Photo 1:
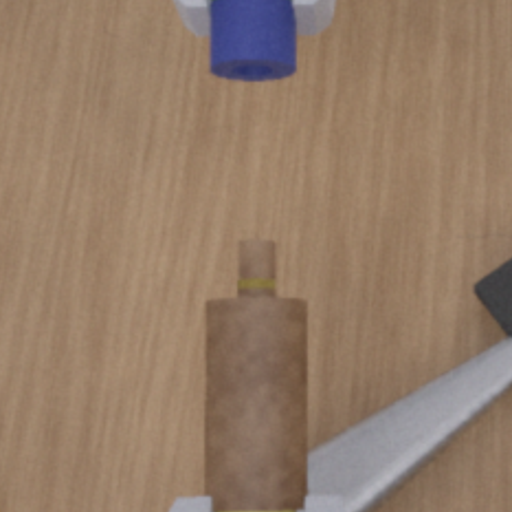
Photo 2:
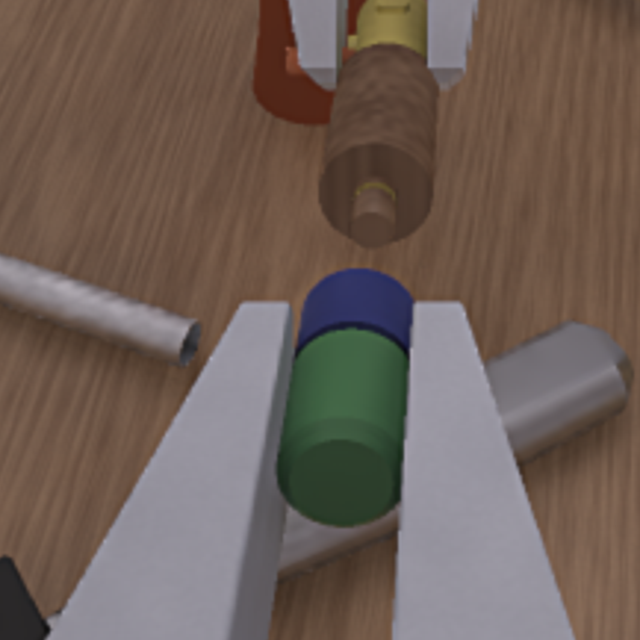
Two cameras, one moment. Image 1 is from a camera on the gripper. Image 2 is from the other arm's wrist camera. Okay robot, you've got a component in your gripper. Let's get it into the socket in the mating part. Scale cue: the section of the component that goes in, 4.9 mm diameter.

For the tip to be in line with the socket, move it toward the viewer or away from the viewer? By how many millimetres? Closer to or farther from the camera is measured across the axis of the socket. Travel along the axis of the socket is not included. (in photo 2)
4 mm toward
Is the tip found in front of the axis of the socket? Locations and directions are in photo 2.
no
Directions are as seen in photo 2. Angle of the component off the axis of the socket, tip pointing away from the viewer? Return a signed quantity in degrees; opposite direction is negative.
0
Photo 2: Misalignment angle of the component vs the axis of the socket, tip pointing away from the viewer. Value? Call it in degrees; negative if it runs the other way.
0
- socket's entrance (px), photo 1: (252, 70)
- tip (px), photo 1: (256, 241)
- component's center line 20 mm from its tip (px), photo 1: (256, 397)
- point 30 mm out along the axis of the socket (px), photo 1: (252, 299)
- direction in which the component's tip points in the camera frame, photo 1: [-0.01, -0.98, 0.19]
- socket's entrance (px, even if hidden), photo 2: (359, 318)
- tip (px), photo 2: (371, 230)
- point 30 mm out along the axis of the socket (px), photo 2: (377, 165)
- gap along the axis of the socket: 22 mm
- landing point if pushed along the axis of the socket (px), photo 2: (358, 350)
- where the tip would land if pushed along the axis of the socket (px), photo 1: (256, 77)
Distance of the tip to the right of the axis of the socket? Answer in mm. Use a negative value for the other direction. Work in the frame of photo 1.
1
